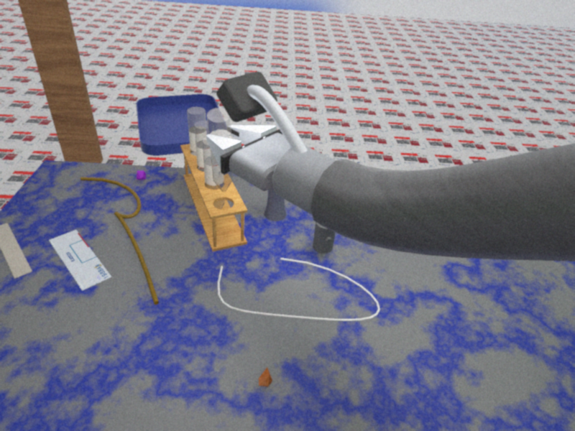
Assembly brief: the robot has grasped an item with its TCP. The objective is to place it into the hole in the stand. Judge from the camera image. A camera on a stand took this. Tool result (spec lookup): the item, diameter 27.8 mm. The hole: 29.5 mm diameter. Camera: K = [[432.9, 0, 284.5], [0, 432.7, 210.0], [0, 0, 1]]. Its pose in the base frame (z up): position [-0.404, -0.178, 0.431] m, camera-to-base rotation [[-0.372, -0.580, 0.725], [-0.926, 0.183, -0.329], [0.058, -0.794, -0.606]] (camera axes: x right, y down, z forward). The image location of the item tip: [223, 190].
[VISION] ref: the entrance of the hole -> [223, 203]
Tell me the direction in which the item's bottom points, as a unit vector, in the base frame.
[0.20, -0.08, -0.98]
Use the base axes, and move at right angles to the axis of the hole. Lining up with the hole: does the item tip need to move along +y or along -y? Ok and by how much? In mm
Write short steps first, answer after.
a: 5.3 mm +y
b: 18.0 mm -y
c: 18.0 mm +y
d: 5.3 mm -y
Move right ≈ -1.0 mm, along [-0.25, -0.97, 0.00]
Move to the far side ≈ -17.5 mm, along [0.97, -0.25, 0.00]
y: -1.0 × -0.97 + -17.5 × -0.25 = 5.3 mm
Answer: a
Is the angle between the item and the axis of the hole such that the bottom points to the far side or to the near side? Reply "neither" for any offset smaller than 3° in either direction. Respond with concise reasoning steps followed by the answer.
If it were straight, the item would be seen about 55° from end-on
It's seen about 43° from end-on
Its rear end leans 55 - 43 = 12° to the near side, so its bottom points to the far side
Answer: far side
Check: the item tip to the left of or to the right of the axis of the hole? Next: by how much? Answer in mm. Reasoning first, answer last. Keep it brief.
Bottom at [223, 190], hole at [223, 203]
Gap along the axis ≈ 10.0 mm
Pushed straight in, it lands at [224, 196]
Its miss has a component of 0.7 px right
Scale that way ≈ 0.71 px/mm
Offset = 0.7 / 0.71 = 1.0 mm
Answer: right, 1.0 mm
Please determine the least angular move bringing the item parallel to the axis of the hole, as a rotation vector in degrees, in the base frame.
[4, 12, 0]
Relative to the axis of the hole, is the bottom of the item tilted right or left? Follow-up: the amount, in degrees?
right, 1°
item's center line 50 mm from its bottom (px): [222, 165]
